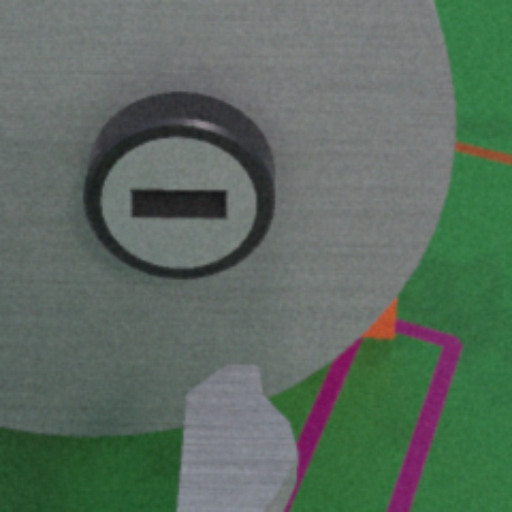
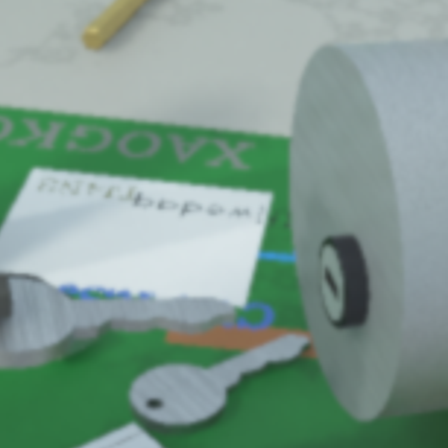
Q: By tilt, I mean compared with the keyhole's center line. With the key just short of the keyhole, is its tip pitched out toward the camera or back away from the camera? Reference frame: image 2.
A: Back away from the camera

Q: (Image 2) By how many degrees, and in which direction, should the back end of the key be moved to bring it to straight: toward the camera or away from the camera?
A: 3°, away from the camera

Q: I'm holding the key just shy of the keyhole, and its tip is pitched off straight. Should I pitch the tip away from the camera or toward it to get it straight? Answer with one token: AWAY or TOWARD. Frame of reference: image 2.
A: TOWARD

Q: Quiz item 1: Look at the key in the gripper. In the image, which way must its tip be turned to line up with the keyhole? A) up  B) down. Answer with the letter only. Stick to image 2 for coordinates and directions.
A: A

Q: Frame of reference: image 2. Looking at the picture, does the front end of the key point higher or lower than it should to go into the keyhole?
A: lower

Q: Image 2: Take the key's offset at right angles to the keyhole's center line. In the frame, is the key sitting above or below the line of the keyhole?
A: Below

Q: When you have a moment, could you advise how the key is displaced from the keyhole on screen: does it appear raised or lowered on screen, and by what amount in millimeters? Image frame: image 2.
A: Lowered, 4 mm

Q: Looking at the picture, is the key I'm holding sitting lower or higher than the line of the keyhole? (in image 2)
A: lower

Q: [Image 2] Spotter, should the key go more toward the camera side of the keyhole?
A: No

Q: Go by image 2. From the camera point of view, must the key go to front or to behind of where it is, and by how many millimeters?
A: To behind, 5 mm

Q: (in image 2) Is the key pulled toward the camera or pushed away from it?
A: pulled
